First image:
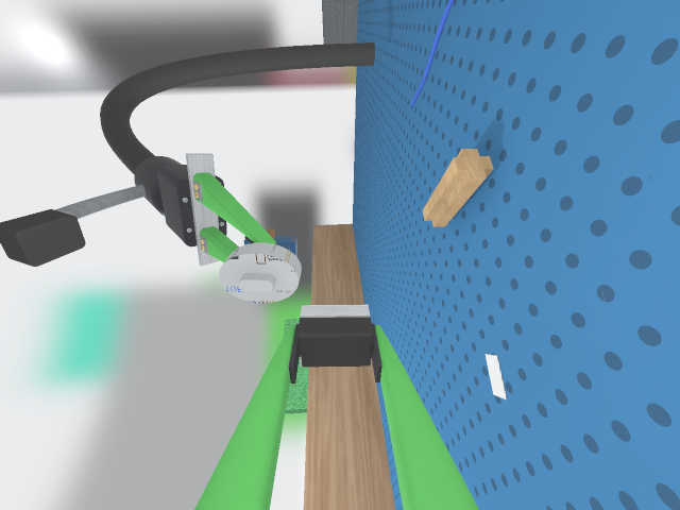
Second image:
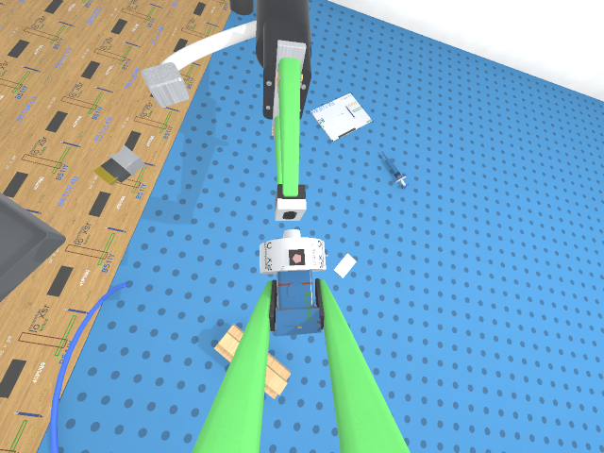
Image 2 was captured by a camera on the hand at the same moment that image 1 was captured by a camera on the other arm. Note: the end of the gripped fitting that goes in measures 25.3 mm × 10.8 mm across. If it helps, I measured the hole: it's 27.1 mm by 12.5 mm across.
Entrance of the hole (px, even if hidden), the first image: (335,320)
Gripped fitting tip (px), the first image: (255,286)
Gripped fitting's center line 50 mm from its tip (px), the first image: (271,253)
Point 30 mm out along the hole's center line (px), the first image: (334,291)
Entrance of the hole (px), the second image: (289,215)
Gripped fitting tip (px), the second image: (291,233)
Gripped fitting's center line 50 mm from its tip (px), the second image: (294,310)
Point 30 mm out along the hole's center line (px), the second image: (290,247)
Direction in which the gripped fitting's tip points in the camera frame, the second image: [-0.05, -0.97, 0.25]
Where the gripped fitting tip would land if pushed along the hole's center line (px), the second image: (290,194)
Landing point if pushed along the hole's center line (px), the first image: (243,314)
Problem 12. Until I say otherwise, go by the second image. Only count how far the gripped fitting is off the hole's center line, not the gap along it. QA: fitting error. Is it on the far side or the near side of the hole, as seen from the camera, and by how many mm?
Near side, 56 mm
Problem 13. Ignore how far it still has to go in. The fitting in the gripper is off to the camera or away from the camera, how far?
To the camera, 56 mm.
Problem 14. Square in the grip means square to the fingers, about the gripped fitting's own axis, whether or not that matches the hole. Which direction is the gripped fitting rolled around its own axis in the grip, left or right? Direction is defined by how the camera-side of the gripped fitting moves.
Right
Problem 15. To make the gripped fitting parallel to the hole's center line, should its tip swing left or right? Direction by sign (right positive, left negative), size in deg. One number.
0.9
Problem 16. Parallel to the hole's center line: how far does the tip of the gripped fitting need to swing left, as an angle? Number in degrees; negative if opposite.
-0.9
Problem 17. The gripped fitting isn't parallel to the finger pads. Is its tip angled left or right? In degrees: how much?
Left, 1.4°
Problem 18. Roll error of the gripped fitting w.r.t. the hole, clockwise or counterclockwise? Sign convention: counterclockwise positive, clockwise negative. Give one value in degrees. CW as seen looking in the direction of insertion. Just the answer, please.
2.3
